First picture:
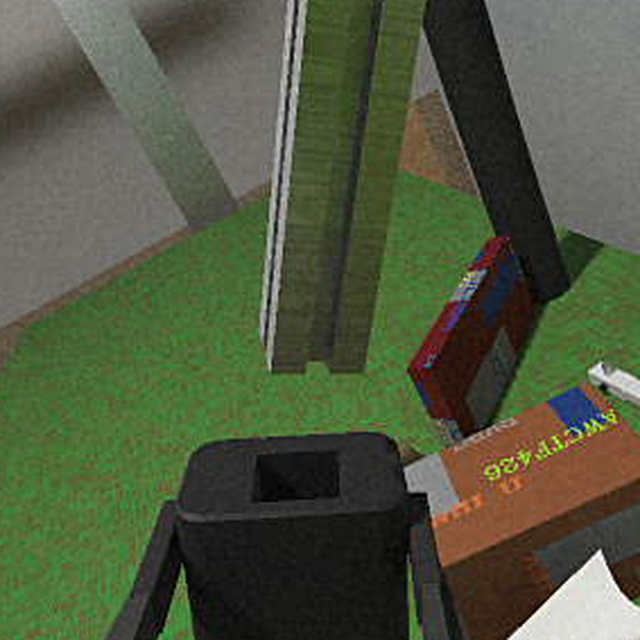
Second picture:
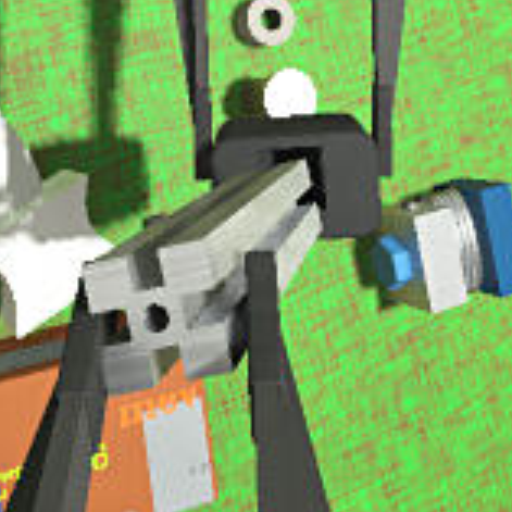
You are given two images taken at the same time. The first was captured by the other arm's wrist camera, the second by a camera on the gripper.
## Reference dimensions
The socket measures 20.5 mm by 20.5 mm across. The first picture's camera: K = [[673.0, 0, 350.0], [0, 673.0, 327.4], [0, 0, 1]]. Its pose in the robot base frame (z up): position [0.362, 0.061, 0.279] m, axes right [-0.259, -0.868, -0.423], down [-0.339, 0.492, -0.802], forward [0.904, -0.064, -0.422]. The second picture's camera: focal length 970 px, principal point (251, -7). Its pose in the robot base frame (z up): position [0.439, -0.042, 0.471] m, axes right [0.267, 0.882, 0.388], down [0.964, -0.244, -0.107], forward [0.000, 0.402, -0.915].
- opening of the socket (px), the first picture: (296, 474)
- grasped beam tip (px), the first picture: (309, 351)
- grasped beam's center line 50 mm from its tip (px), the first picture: (338, 120)
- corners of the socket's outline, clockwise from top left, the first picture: (257, 454), (338, 449), (341, 497), (250, 503)
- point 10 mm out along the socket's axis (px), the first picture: (294, 438)
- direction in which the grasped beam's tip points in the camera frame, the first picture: [-0.14, 0.89, 0.43]
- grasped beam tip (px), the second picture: (279, 201)
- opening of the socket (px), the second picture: (292, 179)
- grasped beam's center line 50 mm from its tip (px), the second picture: (248, 230)
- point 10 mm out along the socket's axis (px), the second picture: (293, 186)
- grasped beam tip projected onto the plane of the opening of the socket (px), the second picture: (276, 179)
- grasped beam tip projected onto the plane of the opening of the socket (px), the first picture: (316, 474)

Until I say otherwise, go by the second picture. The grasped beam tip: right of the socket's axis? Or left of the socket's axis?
left

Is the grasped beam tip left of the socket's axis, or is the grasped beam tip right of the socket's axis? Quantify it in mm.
left, 5 mm

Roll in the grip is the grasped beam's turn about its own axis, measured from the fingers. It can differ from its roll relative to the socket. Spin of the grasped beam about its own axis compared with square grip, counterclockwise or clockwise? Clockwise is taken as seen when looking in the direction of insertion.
counterclockwise

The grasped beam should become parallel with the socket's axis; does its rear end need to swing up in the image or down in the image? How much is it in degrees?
down, 4°

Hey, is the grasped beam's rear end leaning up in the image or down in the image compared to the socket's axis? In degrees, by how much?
up, 4°

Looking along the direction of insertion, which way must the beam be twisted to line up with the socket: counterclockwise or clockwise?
clockwise

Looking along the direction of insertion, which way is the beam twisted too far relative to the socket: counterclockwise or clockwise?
counterclockwise
